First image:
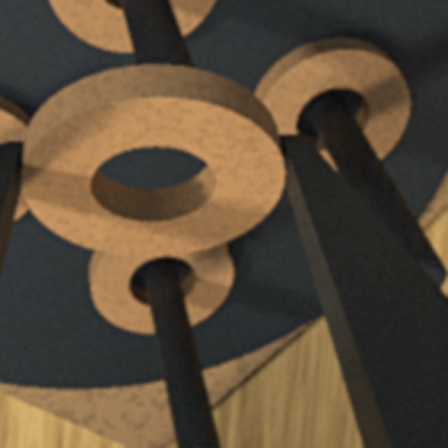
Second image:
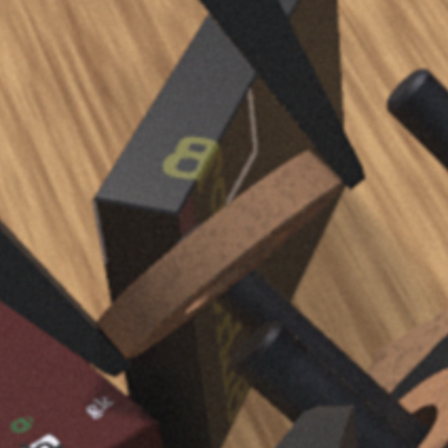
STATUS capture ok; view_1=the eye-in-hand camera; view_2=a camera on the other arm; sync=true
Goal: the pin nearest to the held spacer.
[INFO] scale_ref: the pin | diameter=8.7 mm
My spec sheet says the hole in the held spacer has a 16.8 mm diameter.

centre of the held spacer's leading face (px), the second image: (237, 271)
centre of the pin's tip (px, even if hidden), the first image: (181, 118)
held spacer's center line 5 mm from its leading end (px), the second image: (211, 240)
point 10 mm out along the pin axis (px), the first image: (193, 157)
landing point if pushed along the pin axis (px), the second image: (281, 311)
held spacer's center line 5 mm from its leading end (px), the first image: (153, 181)
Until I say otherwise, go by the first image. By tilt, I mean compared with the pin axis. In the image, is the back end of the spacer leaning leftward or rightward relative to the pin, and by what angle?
Leftward, 10°
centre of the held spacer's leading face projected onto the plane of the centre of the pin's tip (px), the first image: (144, 122)
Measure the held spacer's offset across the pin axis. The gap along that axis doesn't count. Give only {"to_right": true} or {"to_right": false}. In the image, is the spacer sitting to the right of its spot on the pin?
{"to_right": false}
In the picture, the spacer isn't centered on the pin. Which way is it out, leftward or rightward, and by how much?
Leftward, 5 mm
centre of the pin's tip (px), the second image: (252, 342)
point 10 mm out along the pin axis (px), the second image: (194, 290)
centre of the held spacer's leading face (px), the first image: (152, 152)
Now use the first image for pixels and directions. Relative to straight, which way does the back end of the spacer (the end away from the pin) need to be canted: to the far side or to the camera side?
Camera side
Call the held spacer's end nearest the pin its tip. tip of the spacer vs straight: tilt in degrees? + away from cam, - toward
-15°
